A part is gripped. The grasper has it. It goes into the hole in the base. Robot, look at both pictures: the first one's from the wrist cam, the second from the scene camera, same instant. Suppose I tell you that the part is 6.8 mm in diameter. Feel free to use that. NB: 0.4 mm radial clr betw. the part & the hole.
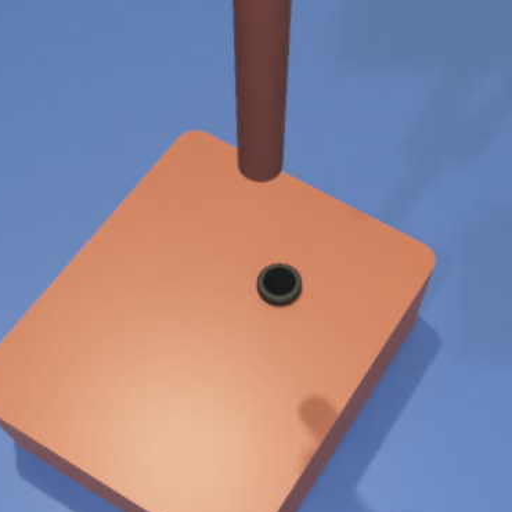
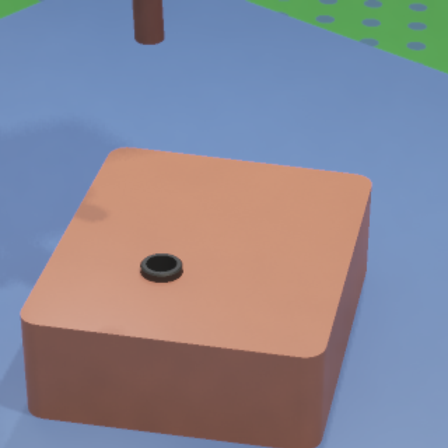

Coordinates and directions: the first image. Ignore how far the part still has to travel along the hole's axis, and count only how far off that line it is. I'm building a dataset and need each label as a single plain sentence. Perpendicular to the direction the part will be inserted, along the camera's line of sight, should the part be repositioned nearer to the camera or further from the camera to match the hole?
It should be repositioned further from the camera.

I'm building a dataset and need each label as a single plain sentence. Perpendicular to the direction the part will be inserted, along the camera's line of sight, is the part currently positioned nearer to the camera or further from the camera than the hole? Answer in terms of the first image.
It is positioned nearer to the camera.

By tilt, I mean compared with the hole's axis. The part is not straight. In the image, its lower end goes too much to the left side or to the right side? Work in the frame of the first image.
left

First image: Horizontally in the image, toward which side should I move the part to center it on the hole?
The right.
